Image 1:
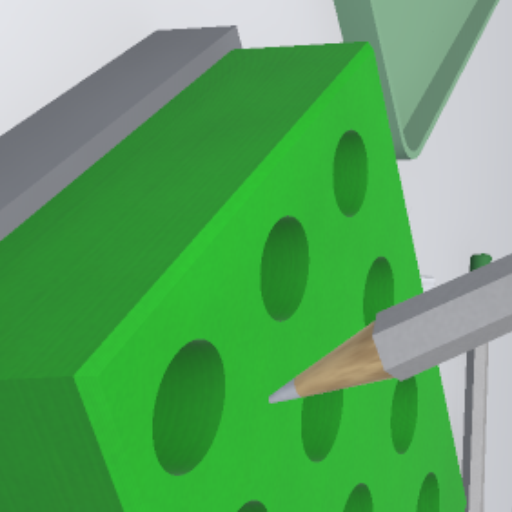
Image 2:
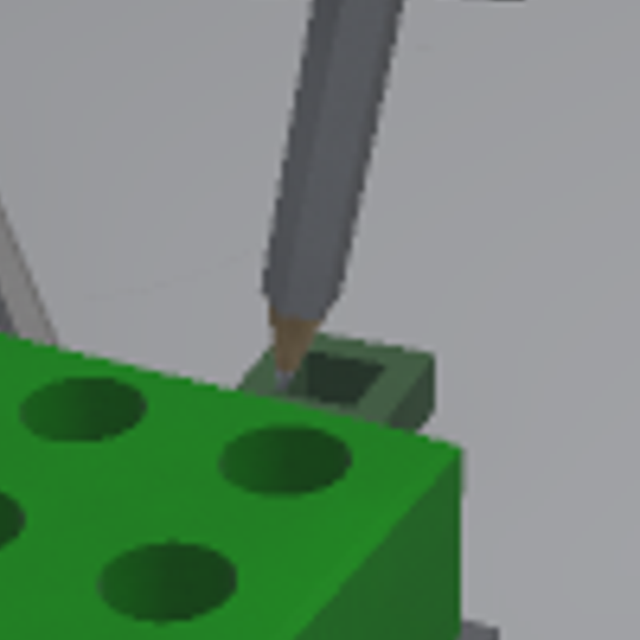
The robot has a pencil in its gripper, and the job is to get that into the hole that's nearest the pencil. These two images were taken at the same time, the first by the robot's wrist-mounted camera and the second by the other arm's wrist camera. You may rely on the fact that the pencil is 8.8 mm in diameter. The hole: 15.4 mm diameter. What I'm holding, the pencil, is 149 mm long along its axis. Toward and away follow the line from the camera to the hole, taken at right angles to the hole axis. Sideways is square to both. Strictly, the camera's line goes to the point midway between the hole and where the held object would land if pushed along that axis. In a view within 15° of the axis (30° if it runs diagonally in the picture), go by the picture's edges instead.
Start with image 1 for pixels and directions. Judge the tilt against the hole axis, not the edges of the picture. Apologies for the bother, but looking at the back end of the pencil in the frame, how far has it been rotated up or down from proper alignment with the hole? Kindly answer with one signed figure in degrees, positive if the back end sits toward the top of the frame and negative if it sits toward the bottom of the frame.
+20°
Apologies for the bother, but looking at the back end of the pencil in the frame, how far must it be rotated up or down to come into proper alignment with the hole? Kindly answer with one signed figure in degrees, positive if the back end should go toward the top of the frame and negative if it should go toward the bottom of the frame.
-20°
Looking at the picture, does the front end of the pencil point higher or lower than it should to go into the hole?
lower
